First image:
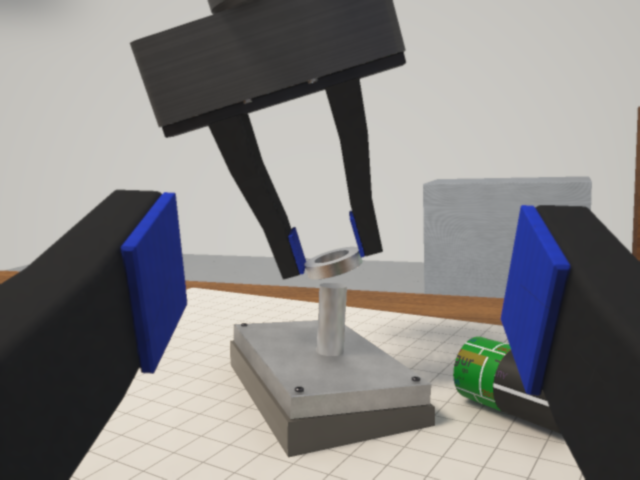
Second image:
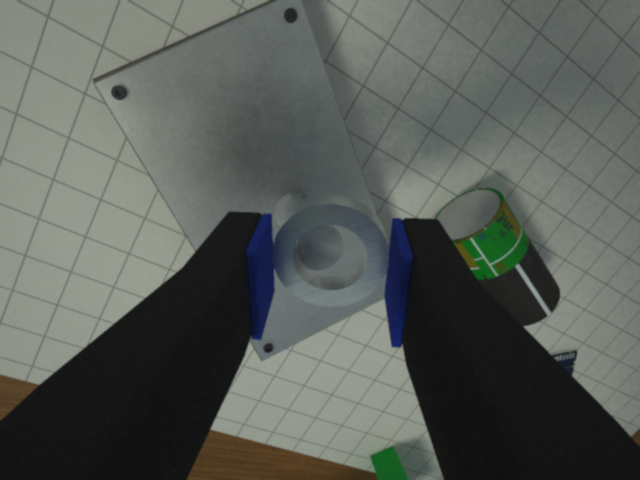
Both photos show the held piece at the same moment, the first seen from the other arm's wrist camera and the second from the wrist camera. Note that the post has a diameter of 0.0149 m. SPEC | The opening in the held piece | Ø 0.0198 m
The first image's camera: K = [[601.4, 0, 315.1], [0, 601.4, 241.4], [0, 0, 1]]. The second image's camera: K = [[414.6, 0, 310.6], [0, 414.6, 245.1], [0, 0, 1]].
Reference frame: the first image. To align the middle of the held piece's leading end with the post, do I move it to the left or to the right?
Left
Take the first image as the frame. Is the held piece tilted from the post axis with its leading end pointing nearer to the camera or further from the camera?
Further
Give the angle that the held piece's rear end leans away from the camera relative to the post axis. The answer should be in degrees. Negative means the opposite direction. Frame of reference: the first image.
-5
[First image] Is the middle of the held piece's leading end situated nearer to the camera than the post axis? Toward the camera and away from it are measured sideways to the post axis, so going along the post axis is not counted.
No
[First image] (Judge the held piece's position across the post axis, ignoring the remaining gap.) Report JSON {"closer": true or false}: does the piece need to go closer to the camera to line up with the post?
{"closer": true}
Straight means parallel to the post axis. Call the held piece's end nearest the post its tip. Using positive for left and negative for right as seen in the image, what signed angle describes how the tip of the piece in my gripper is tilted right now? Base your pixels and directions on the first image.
-19°
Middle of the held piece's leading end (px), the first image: [335, 269]
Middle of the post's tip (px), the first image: [333, 285]
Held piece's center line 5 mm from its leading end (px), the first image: [332, 260]
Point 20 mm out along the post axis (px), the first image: [335, 248]
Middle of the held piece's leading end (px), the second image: [330, 246]
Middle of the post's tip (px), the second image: [320, 247]
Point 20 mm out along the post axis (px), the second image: [341, 276]
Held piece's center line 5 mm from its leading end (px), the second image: [330, 254]
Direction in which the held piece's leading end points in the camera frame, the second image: [0.08, -0.46, 0.89]
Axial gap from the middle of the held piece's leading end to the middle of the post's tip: 8.4 mm
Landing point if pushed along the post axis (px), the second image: [322, 235]
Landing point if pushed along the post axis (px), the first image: [334, 284]
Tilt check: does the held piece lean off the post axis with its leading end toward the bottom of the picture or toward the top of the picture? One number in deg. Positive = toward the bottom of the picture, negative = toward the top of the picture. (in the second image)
-5
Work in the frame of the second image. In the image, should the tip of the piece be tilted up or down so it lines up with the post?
down
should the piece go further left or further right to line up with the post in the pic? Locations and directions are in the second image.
further left
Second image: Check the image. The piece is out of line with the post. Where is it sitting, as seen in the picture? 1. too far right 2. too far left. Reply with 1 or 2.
1
